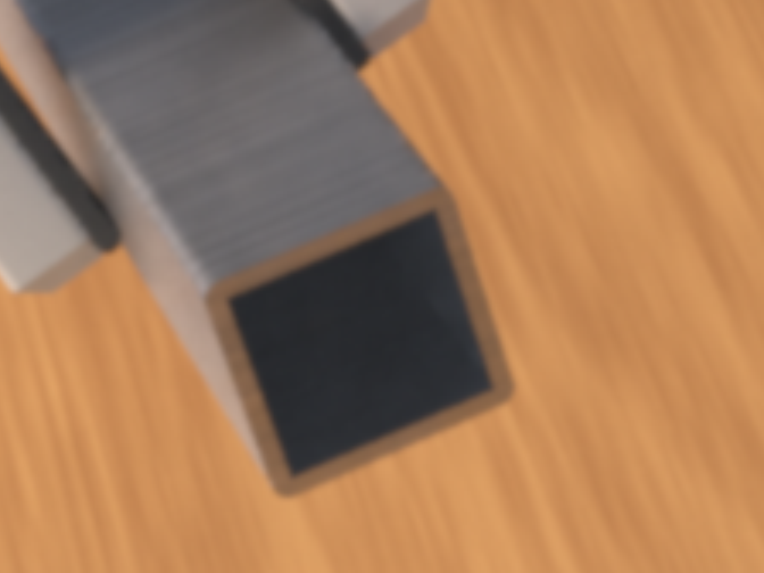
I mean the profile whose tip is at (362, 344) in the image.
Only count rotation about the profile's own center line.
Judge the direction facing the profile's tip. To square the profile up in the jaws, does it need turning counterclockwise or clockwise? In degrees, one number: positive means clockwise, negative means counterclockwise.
-15
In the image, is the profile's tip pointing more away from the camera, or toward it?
Toward
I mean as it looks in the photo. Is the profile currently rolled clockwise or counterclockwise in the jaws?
Clockwise
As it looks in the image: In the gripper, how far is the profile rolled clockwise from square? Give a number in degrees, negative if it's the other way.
15
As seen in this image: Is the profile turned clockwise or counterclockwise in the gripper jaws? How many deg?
Clockwise, 15°
